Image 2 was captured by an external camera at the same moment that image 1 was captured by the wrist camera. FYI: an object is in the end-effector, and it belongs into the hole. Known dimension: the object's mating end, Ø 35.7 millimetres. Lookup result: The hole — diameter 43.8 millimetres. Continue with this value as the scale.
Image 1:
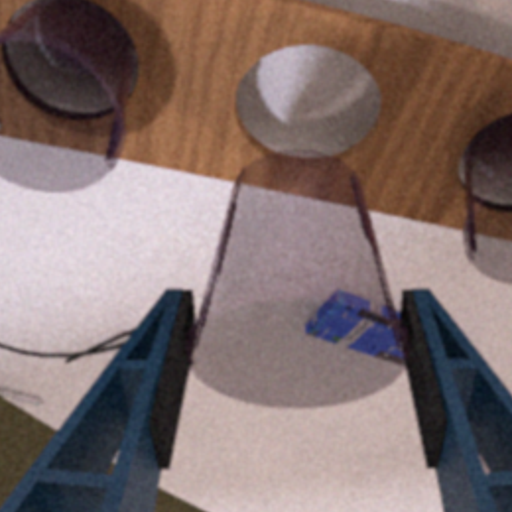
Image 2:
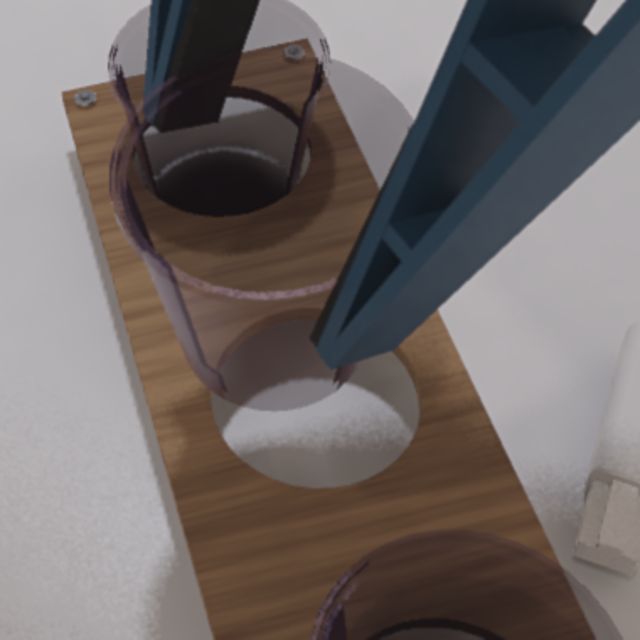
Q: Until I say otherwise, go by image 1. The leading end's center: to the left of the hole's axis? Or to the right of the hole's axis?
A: Left
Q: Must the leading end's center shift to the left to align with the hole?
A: No
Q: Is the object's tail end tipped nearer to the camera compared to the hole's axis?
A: No
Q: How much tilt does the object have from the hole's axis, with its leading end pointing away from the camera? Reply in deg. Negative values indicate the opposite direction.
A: -3
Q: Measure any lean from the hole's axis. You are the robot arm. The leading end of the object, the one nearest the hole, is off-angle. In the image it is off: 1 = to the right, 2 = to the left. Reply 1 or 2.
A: 2
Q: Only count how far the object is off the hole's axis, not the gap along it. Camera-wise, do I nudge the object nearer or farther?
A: nearer
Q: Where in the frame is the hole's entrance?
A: (307, 110)
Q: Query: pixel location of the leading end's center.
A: (297, 198)
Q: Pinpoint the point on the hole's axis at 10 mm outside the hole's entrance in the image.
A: (307, 130)
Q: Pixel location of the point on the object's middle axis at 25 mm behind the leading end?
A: (297, 271)
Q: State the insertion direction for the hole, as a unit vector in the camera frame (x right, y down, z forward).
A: [0.02, -0.71, 0.70]
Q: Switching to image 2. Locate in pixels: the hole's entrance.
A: (315, 393)
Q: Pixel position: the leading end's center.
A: (273, 327)
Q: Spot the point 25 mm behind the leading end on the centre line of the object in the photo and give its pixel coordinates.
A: (270, 254)
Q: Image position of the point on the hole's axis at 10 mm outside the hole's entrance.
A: (316, 367)
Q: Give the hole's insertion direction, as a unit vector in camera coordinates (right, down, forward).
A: [0.07, 0.63, 0.78]
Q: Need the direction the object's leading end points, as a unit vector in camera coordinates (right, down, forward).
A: [0.11, 0.58, 0.81]
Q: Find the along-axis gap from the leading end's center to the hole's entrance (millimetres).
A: 28
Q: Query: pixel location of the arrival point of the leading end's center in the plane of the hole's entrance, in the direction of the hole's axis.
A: (271, 405)
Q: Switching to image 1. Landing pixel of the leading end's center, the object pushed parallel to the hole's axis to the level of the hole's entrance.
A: (300, 134)
